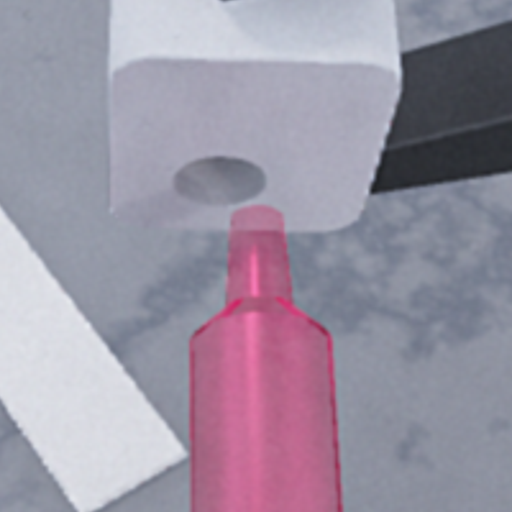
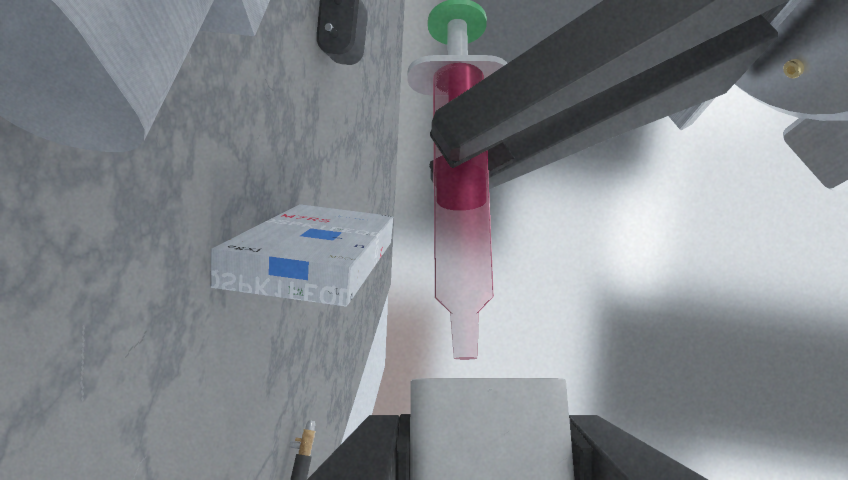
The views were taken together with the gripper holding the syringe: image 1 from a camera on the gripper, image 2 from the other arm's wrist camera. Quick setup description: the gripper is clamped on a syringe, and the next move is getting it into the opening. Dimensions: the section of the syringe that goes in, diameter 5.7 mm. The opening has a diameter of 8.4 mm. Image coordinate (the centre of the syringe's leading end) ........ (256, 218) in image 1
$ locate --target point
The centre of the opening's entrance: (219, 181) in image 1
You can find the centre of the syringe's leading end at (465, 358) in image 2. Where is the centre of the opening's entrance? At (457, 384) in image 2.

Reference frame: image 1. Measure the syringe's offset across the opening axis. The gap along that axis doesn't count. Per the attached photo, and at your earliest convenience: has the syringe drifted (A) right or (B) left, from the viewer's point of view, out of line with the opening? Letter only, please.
A

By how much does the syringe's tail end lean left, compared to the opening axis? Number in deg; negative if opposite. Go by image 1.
0

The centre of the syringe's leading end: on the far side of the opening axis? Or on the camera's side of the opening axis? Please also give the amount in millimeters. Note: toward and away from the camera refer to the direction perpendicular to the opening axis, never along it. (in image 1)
camera's side, 1.2 mm

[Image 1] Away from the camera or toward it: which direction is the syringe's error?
Toward the camera.
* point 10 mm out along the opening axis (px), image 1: (221, 281)
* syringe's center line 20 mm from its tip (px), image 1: (263, 436)
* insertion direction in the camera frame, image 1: [0.03, -0.86, 0.51]
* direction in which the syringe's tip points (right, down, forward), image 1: [0.03, -0.86, 0.51]
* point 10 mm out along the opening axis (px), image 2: (456, 332)
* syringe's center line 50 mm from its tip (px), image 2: (459, 128)
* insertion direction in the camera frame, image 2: [0.00, 0.94, -0.33]
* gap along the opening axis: 4.5 mm
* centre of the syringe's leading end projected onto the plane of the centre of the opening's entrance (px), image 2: (466, 382)
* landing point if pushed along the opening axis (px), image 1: (255, 174)
